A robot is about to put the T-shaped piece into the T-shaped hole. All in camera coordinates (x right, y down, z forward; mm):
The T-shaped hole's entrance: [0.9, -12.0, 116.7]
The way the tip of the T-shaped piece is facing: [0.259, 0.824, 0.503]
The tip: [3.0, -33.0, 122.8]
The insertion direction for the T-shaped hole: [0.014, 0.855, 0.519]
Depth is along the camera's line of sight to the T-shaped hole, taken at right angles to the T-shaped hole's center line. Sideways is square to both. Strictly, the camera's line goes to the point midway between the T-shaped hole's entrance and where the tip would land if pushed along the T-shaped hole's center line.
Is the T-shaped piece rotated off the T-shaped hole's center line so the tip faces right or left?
Right
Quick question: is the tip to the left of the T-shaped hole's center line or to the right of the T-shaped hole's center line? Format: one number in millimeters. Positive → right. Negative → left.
2.1
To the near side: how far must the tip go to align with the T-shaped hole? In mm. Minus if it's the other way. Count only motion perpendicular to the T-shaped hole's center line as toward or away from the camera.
16.2
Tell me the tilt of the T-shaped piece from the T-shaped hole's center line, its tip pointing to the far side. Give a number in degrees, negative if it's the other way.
0
